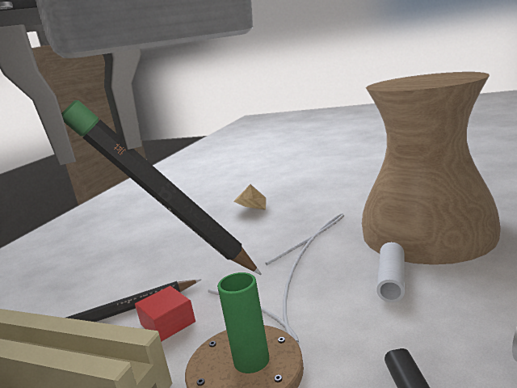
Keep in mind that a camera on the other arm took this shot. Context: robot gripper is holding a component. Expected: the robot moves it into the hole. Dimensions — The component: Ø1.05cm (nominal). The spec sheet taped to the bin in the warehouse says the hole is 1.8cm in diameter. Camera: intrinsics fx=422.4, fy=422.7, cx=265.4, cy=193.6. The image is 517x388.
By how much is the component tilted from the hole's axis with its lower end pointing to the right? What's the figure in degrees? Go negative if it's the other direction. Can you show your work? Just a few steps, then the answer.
Lower end at (260, 274)
50 mm back along its center line: (190, 213)
If it were straight, that would be at (245, 182)
The difference has a component of 59.8 px to the left
At about 2.14 px/mm, that's 59.8 / 2.14 = 27.9 mm
Its rear end leans asin(27.9 / 50) = 34° that way, so its lower end points to the right
=> +34
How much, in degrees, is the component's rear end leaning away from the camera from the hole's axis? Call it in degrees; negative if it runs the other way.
-6
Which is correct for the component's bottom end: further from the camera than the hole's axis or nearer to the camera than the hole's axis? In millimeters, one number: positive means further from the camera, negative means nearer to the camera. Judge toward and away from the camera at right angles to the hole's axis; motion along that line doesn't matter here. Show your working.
Lower end at (260, 274), hole at (236, 282)
Gap along the axis ≈ 8.7 mm
Pushed straight in, it lands at (263, 288)
Its miss has a component of 11.8 px nearer to the camera
Scale that way ≈ 0.99 px/mm
Offset = 11.8 / 0.99 = 11.9 mm
=> -11.9
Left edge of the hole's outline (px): (220, 285)
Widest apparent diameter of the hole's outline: 33 px
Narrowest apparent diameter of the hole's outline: 17 px
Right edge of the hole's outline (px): (252, 278)
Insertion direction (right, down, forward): [0.14, 0.93, 0.33]
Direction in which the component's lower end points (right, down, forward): [0.65, 0.64, 0.40]
